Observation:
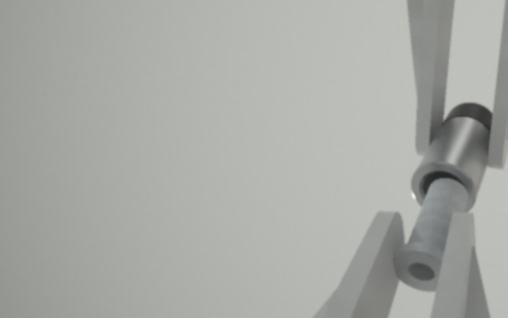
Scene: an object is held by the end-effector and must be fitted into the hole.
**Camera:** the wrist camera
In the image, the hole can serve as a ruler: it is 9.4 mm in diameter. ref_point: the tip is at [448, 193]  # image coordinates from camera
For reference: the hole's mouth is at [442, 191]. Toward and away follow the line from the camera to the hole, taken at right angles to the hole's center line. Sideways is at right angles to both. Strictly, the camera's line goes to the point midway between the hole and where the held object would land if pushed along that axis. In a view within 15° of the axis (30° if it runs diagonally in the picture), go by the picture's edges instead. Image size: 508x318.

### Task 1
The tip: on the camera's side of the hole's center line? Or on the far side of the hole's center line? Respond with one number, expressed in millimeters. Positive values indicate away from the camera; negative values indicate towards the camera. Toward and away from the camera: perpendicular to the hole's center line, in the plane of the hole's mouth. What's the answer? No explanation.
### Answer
-1
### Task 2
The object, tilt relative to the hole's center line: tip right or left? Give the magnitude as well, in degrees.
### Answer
3 degrees left
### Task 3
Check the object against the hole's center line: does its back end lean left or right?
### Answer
Right
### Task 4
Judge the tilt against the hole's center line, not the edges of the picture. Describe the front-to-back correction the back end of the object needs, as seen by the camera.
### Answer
Leaning toward the camera
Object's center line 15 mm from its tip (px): [431, 243]
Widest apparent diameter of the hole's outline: 43 px
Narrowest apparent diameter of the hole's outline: 34 px
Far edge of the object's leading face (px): [442, 206]
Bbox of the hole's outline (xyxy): [421, 173, 463, 209]
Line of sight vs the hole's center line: 37 degrees
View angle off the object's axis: 43 degrees
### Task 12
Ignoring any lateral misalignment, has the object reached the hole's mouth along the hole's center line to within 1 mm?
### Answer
Yes
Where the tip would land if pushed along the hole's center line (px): [449, 192]
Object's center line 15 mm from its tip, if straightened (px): [430, 236]
